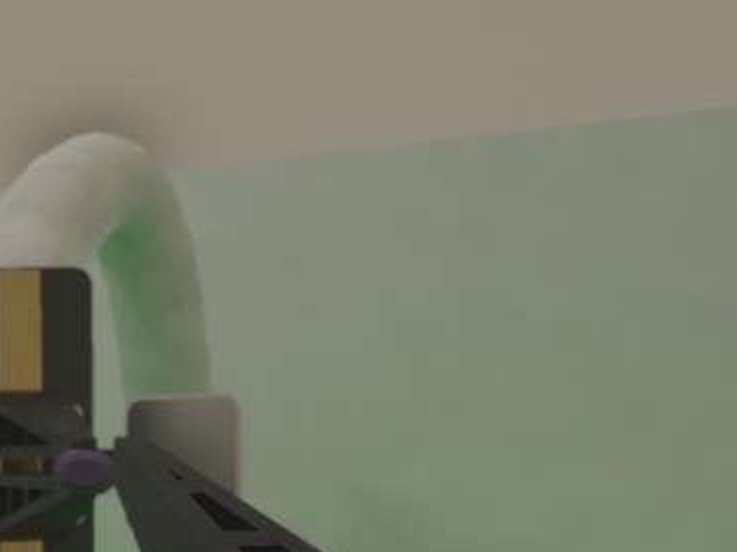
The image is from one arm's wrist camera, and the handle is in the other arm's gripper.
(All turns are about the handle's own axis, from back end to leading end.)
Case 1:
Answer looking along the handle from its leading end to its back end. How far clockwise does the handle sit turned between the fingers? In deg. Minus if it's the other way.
7.9
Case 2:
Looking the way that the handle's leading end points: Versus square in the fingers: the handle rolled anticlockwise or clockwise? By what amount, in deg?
anticlockwise, 7.9°
